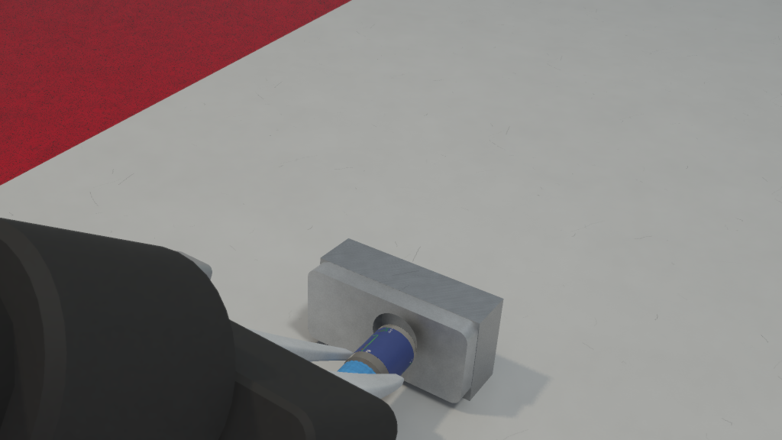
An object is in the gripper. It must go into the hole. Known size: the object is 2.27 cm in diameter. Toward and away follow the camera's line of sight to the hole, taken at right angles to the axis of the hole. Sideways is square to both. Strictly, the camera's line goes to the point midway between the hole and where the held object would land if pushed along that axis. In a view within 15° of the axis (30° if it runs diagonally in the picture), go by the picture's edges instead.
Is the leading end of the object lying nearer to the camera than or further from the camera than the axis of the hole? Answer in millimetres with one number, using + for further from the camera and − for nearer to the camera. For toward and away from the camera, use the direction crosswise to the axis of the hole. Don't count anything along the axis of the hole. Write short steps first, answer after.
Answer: Leading end at [398, 342], hole at [394, 336]
Gap along the axis ≈ 5.2 mm
Pushed straight in, it lands at [403, 337]
Its miss has a component of 6.3 px nearer to the camera
Scale that way ≈ 1.41 px/mm
Offset = 6.3 / 1.41 = 4.5 mm
Answer: -4.5
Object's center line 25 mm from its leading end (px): [370, 371]
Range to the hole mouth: 40.0 cm
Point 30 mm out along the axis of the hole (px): [359, 368]
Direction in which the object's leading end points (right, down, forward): [0.51, -0.40, 0.76]
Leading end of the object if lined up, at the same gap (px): [388, 341]
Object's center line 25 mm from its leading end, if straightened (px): [368, 370]
